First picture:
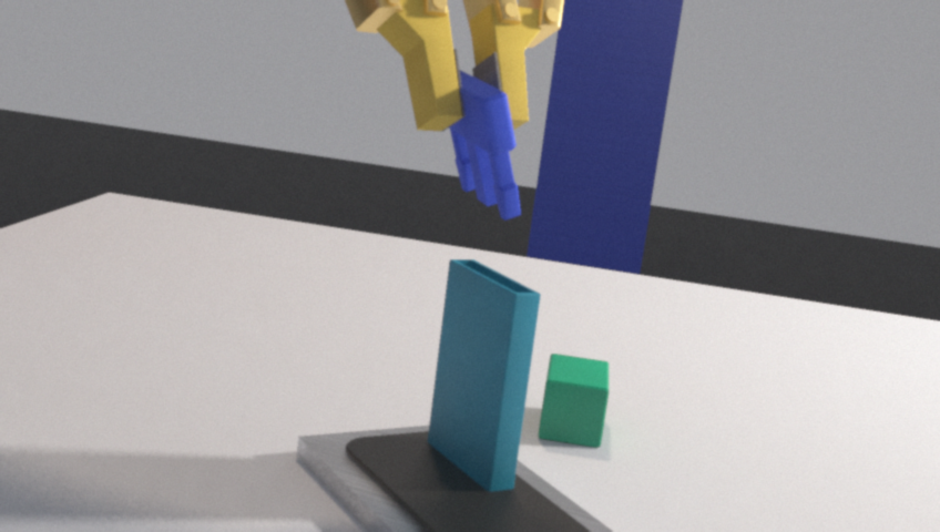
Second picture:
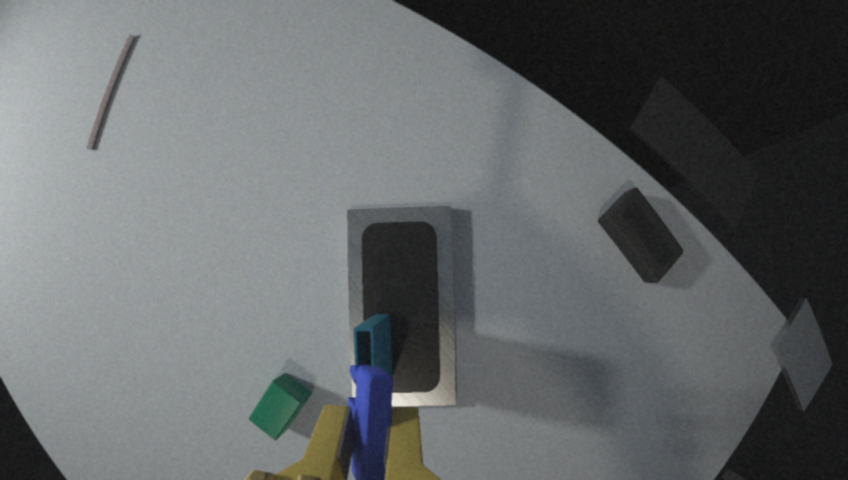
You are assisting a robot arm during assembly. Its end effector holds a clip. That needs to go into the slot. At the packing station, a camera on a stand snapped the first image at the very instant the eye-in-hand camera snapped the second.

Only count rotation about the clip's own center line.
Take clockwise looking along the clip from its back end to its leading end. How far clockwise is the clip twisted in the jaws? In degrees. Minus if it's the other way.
6
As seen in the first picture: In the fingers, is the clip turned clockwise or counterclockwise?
Clockwise
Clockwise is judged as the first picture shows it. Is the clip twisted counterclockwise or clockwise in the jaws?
Clockwise
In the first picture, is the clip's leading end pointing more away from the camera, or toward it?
Away
